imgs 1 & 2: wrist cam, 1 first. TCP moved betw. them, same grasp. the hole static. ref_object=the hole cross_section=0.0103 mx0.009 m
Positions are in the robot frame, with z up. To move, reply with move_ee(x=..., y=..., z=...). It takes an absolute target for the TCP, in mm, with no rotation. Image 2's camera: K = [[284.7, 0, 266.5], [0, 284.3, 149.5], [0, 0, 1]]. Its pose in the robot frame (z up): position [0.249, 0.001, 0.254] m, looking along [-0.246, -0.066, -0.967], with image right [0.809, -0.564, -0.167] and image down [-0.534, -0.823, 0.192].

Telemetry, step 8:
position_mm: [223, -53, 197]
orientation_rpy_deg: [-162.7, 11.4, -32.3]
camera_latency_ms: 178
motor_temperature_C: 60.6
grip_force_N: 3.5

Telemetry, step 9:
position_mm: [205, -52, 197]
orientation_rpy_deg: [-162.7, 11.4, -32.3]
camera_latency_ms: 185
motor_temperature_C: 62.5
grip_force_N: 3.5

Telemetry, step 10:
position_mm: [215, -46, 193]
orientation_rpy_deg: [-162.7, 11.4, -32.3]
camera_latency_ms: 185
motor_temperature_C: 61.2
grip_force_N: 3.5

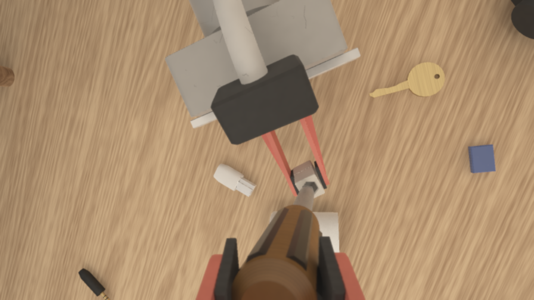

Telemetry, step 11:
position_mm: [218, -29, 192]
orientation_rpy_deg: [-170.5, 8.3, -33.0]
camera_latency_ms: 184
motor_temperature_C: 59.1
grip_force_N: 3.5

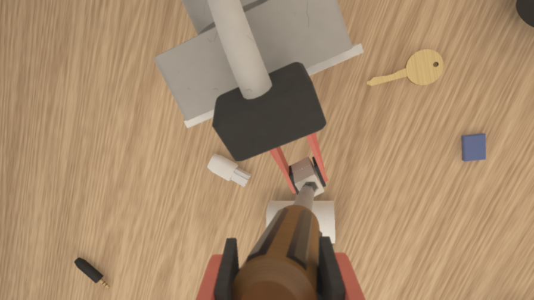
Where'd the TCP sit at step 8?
[223, -53, 197]
